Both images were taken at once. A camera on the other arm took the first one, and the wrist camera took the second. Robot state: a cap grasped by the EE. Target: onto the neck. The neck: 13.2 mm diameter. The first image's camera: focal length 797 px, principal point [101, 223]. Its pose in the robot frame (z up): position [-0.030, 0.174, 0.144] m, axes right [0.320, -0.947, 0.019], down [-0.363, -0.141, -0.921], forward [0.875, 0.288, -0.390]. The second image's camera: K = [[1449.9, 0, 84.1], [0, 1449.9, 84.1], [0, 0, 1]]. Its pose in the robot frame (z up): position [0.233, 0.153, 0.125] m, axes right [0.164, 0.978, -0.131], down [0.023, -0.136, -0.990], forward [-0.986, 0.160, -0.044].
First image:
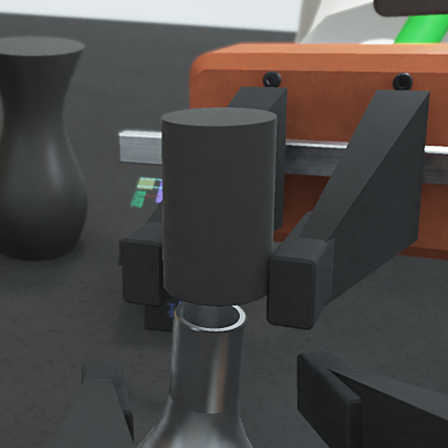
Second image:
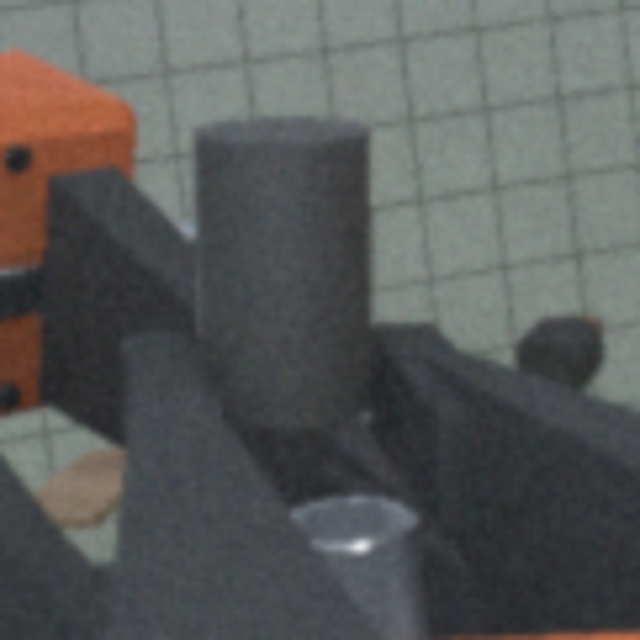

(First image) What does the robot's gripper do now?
Swing the cap's top 4° right and 6° closer to the camera, pivoting on its leading end. Shift the cap 0.8 mm left and 8.9 mm farther from the camera. Then guide it straight on.
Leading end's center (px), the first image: [217, 286]
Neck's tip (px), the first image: [210, 313]
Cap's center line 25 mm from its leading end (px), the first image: [218, 138]
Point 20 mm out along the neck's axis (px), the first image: [218, 212]
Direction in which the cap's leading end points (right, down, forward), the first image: [0.03, 0.96, 0.29]
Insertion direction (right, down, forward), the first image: [-0.02, 0.92, 0.39]
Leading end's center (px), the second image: [285, 402]
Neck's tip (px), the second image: [346, 520]
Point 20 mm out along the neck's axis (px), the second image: [321, 320]
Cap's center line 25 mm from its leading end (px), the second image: [281, 164]
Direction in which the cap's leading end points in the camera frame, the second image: [0.03, 0.99, 0.11]
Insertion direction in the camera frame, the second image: [0.13, 0.99, 0.04]
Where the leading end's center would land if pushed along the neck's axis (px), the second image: [297, 498]
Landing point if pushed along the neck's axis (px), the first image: [212, 338]
